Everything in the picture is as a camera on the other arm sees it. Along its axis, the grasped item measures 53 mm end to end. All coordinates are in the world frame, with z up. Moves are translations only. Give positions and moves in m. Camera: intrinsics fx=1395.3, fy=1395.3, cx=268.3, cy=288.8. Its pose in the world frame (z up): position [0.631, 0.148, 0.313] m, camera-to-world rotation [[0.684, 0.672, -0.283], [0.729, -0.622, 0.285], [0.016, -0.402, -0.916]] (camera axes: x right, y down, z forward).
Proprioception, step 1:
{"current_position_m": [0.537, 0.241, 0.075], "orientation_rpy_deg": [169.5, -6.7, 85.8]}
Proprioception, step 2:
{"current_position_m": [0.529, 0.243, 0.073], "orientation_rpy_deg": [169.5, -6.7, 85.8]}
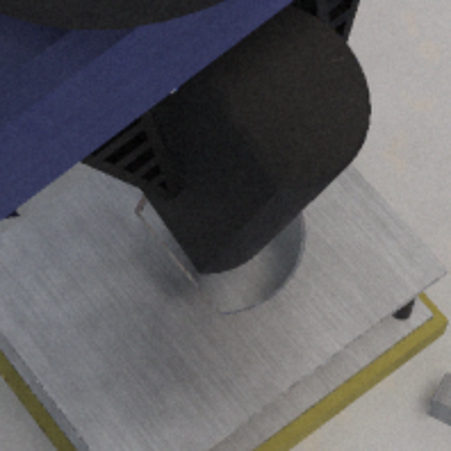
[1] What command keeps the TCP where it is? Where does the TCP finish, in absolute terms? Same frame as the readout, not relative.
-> [0.529, 0.243, 0.073]
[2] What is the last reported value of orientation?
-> [169.5, -6.7, 85.8]
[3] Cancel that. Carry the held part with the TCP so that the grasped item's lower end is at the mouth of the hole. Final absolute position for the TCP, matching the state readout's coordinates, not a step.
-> [0.532, 0.246, 0.054]
